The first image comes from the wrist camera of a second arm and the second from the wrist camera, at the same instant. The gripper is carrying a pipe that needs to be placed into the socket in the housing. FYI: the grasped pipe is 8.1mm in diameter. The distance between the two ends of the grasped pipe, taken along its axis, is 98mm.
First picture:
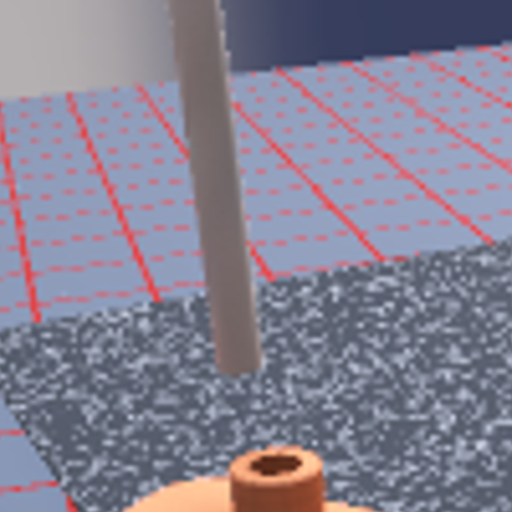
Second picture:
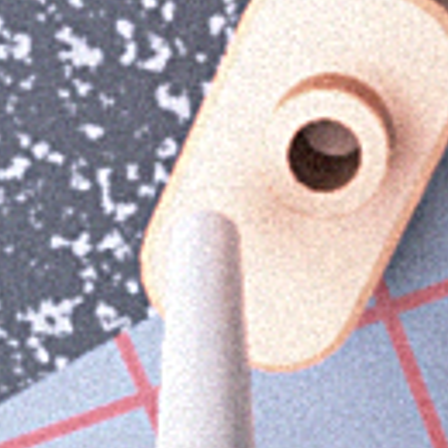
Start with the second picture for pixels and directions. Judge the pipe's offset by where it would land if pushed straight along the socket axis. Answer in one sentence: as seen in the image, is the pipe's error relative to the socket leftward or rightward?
Its error is leftward.
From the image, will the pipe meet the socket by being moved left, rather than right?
No
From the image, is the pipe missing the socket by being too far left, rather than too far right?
Yes
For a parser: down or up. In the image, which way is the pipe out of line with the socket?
down
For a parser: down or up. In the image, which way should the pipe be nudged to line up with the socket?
up
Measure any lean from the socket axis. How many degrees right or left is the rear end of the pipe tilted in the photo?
7° right.
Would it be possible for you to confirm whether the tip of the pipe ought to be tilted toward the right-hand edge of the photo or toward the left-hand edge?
It ought to be tilted toward the right-hand edge.
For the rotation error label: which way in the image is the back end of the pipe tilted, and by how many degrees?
Right, 7°
